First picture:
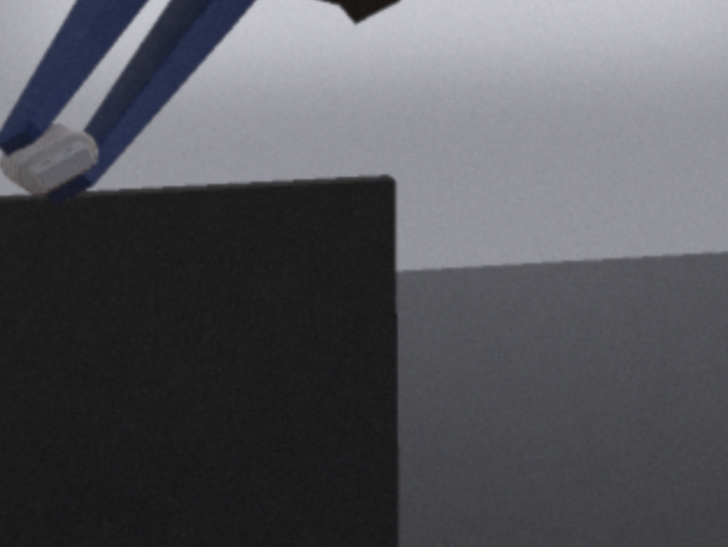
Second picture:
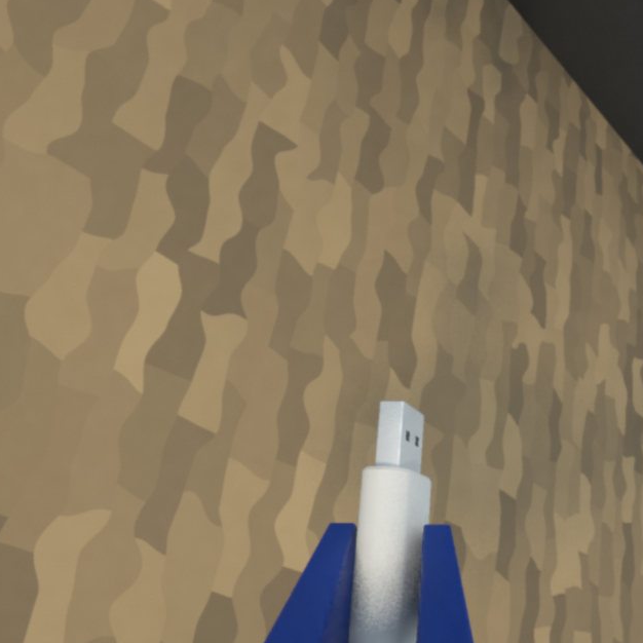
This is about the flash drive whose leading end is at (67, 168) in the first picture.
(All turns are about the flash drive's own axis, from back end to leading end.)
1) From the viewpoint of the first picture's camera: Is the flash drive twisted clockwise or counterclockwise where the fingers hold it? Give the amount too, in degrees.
16° clockwise
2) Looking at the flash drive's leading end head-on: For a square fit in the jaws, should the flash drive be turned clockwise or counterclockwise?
Counterclockwise
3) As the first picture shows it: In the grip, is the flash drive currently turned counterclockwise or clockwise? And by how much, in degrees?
16° clockwise
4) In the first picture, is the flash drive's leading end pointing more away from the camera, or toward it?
Toward
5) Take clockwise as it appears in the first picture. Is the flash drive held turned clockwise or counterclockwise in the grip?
Clockwise
